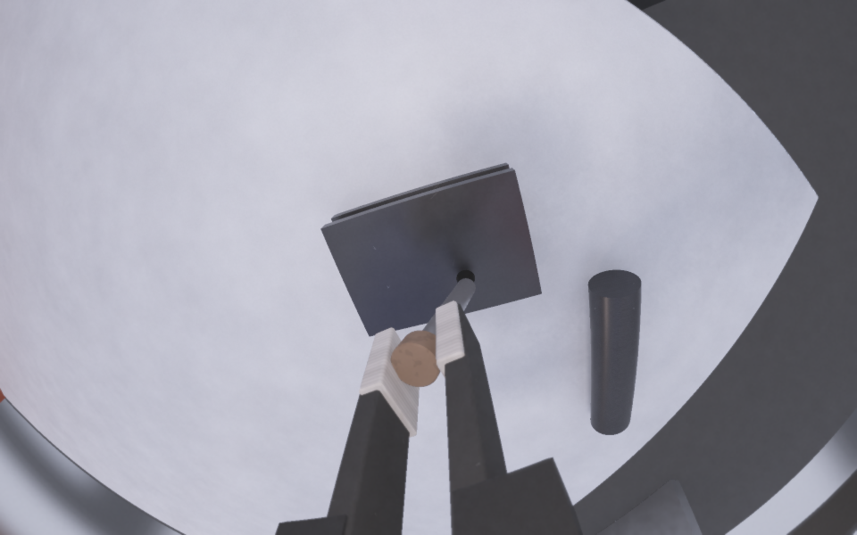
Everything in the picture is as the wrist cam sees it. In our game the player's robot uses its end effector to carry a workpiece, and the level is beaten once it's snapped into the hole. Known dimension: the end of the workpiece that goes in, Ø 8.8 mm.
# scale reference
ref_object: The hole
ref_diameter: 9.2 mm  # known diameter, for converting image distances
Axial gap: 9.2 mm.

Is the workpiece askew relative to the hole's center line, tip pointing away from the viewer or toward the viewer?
Away

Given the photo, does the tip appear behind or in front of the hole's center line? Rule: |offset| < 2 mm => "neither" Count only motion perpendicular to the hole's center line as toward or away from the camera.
neither

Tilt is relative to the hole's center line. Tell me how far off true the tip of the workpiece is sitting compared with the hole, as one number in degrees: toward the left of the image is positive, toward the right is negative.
-13.6°

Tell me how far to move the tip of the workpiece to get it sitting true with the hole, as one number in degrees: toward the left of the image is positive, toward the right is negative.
13.6°
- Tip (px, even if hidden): (466, 287)
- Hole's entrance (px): (465, 278)
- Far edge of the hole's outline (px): (466, 286)
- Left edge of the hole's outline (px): (456, 279)
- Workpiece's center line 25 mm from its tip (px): (453, 306)
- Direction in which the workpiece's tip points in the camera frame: [0.30, -0.27, 0.91]
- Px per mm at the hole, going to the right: 2.1
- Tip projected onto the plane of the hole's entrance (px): (465, 278)
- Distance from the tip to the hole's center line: 0.1 mm
